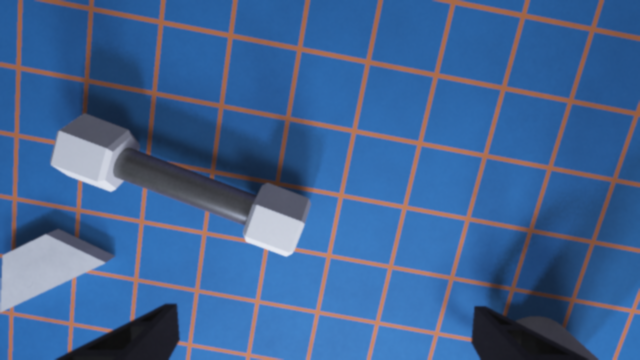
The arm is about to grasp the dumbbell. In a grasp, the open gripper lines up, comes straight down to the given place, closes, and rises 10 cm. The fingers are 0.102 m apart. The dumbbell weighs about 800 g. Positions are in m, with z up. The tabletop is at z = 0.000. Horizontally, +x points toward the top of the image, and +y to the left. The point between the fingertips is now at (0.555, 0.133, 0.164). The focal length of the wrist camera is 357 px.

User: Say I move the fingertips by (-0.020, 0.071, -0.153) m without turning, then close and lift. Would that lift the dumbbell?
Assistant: No
